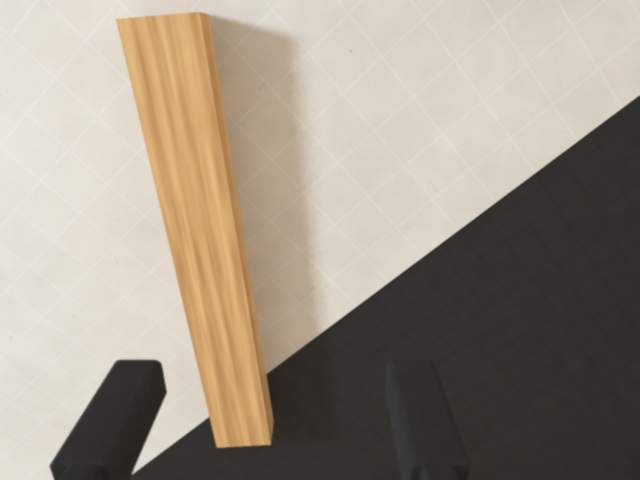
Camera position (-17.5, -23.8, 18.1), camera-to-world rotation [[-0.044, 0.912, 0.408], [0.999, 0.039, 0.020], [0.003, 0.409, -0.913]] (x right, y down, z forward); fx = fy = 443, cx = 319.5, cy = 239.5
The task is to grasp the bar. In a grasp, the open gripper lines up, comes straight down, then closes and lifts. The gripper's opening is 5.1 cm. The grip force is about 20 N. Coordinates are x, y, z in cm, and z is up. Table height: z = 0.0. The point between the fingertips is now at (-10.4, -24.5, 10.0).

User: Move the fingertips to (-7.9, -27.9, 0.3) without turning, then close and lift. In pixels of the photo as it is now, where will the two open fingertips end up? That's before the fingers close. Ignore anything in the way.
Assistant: (162, 268) and (275, 268)

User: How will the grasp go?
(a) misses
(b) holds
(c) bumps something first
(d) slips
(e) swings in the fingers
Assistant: b
